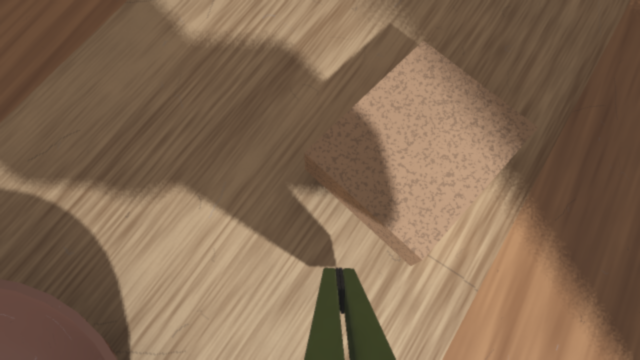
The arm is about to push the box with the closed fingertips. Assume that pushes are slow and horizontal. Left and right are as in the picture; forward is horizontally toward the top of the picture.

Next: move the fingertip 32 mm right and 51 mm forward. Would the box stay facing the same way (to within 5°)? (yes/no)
yes

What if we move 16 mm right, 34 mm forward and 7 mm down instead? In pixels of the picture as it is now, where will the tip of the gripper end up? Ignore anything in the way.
[370, 205]
